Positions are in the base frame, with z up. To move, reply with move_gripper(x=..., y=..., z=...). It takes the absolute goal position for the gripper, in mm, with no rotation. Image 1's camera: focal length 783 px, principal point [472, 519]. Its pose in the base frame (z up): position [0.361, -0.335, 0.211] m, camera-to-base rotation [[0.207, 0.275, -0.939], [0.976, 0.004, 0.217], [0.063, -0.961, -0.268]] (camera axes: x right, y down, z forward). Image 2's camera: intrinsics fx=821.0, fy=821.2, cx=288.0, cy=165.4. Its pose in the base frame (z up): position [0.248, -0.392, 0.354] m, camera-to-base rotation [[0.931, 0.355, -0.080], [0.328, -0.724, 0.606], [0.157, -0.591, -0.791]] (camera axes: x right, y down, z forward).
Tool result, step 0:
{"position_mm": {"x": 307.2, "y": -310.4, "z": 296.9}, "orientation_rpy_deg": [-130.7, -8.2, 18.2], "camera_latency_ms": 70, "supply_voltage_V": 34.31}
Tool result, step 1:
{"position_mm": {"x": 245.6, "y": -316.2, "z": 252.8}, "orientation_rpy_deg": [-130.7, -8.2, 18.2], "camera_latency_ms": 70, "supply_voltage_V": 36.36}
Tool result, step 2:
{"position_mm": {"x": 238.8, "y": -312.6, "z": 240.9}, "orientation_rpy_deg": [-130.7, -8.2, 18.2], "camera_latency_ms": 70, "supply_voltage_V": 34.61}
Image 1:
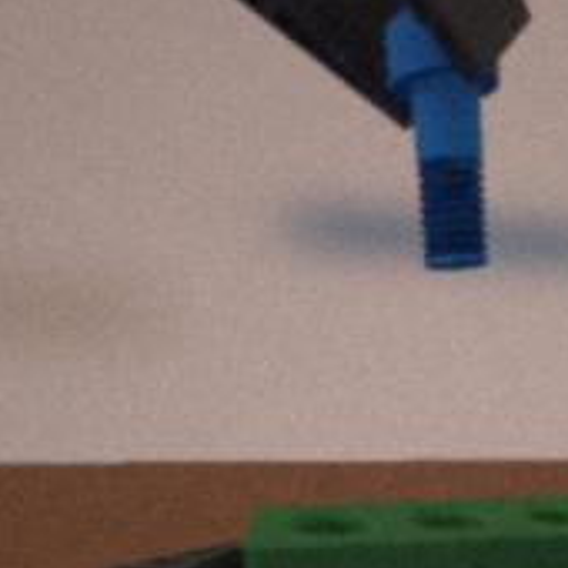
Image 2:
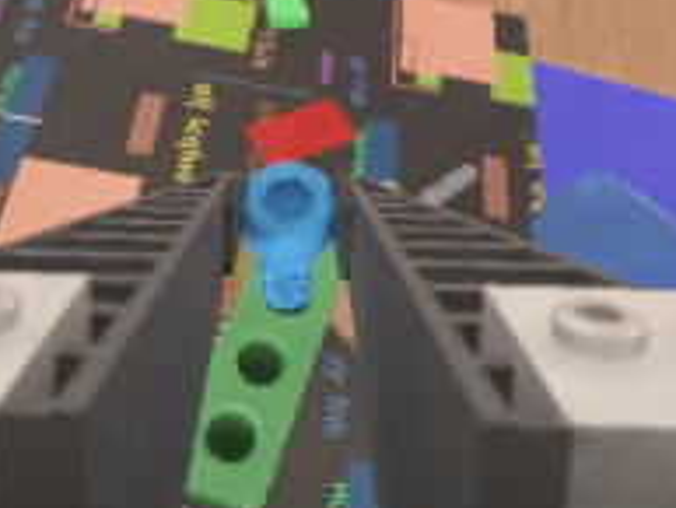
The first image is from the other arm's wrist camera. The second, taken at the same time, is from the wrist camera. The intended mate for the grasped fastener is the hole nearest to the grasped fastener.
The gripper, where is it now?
{"x": 238.8, "y": -312.6, "z": 240.9}

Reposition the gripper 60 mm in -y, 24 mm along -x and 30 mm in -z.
move_gripper(x=214.8, y=-372.6, z=210.9)
